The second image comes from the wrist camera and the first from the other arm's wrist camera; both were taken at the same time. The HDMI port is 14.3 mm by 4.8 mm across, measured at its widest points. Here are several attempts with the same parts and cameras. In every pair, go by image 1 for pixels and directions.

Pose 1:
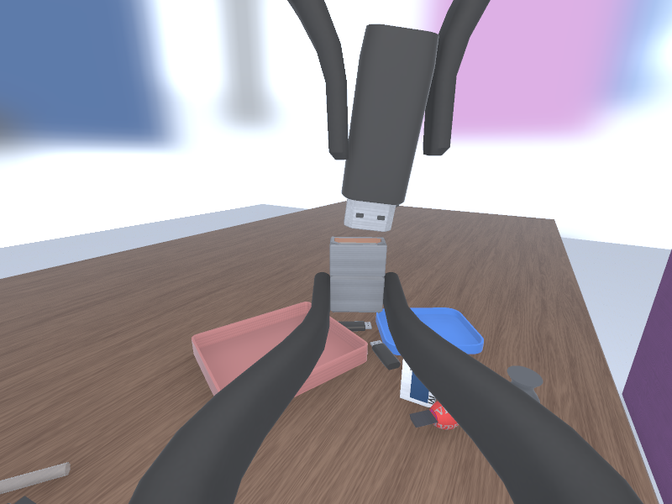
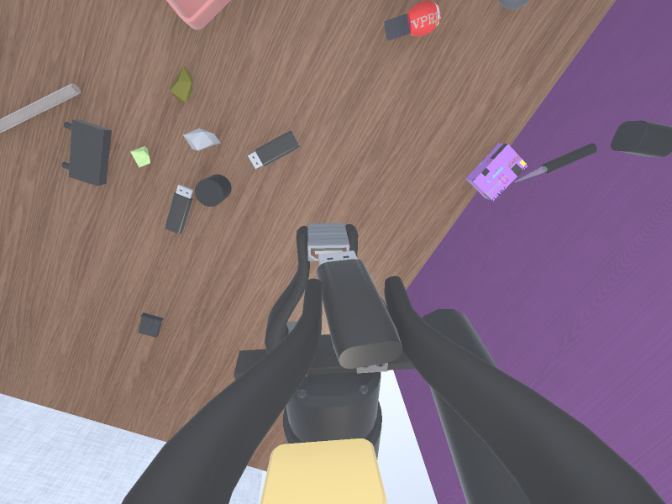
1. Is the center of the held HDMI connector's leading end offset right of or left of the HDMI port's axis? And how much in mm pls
right, 3 mm

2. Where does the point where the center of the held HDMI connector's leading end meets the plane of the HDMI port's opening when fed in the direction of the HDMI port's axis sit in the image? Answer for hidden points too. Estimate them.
(366, 240)

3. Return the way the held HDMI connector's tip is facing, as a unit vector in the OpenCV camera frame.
[-0.12, 0.89, 0.44]

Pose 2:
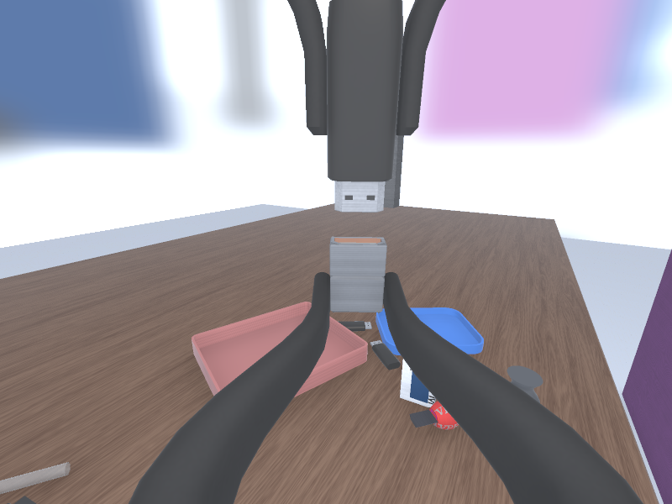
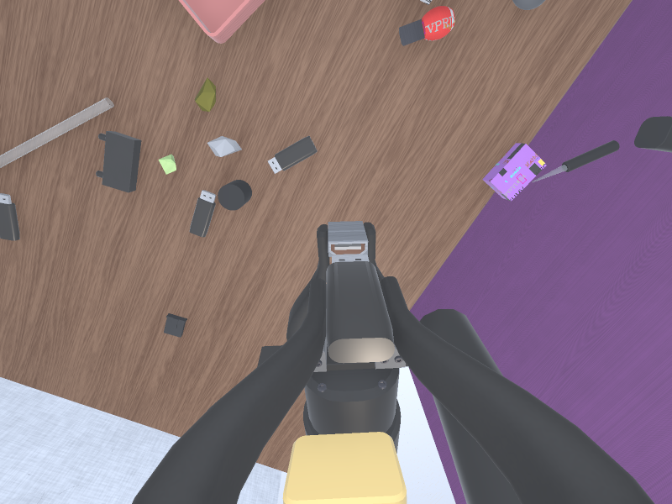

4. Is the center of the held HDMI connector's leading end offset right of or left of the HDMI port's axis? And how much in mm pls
0 mm

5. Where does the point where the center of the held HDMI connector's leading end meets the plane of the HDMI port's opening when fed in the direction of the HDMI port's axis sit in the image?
(357, 240)

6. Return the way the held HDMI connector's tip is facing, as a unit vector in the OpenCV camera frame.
[0.00, 0.92, 0.39]

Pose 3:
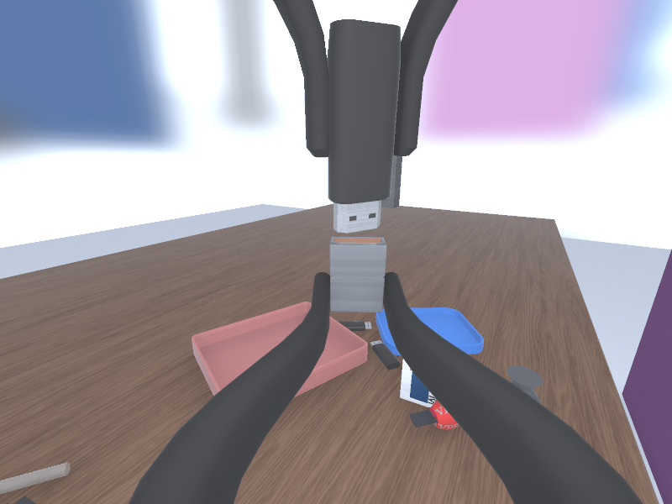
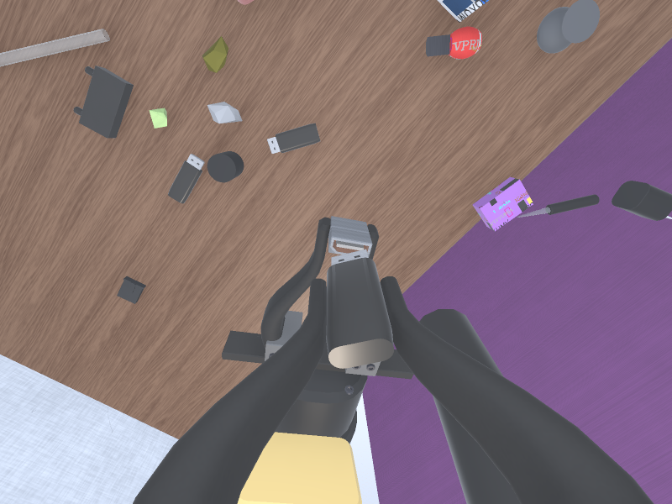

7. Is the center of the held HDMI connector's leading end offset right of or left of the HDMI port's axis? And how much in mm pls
0 mm

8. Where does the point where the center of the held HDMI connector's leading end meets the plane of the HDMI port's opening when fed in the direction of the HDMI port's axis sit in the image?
(358, 243)

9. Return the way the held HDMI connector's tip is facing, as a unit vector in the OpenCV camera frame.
[0.00, 0.91, 0.41]
